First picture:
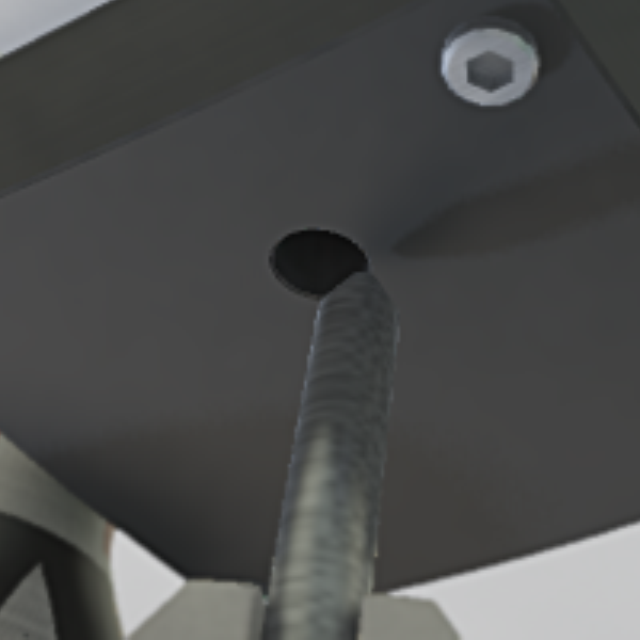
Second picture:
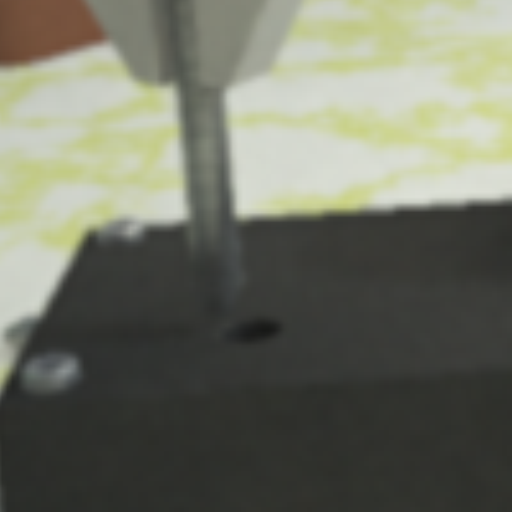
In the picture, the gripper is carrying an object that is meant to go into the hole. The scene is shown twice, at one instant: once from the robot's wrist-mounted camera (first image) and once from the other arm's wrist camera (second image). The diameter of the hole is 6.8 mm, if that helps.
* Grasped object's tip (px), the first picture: (363, 281)
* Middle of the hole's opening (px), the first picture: (320, 266)
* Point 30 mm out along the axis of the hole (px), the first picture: (255, 633)
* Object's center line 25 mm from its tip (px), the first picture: (320, 588)
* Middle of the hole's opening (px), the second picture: (249, 330)
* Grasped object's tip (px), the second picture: (220, 312)
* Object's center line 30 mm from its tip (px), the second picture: (196, 53)
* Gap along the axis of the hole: 2.0 mm
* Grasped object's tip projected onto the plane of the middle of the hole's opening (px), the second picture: (222, 329)
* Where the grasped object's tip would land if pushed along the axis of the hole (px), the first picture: (366, 261)
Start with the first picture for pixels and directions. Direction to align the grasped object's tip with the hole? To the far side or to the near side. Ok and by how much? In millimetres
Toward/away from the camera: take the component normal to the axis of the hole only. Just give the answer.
Far side, 1.3 mm
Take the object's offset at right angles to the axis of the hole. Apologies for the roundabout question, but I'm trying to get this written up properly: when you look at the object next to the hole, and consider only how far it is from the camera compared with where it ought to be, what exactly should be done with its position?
Move it farther from the camera
